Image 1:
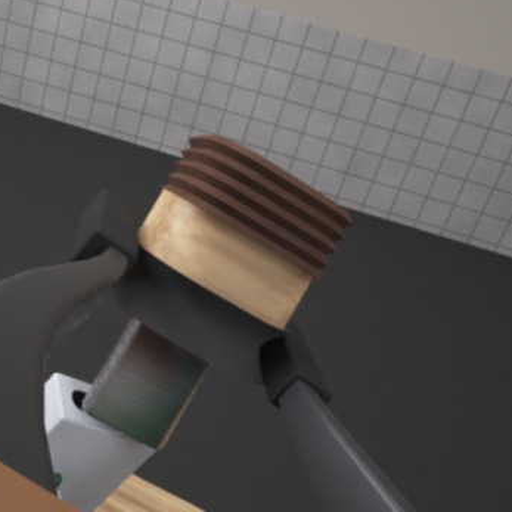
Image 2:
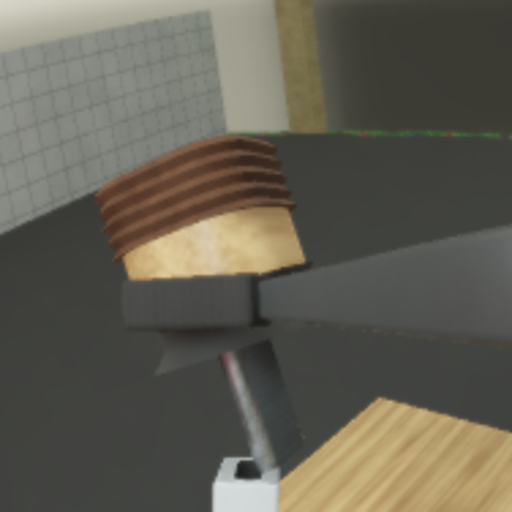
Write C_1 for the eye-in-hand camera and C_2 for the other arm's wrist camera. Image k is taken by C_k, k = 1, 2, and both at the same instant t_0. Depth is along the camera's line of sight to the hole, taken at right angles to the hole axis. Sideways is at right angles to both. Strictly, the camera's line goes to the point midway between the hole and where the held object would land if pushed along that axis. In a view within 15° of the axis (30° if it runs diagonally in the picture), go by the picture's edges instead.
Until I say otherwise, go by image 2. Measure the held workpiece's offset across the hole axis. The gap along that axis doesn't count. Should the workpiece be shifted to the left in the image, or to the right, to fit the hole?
It should be shifted to the left.
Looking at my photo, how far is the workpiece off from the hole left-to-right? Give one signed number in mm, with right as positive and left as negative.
+6 mm
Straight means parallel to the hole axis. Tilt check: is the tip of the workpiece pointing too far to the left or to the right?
right
